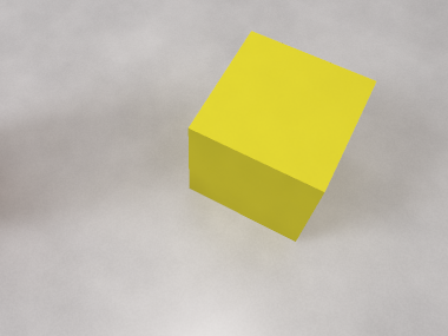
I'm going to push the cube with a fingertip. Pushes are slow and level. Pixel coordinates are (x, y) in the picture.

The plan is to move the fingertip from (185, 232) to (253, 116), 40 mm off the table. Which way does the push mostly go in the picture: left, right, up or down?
up

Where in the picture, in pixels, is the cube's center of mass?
(274, 139)

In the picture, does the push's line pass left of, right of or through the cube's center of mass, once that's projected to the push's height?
Left of it

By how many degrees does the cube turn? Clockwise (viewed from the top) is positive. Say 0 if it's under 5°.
28
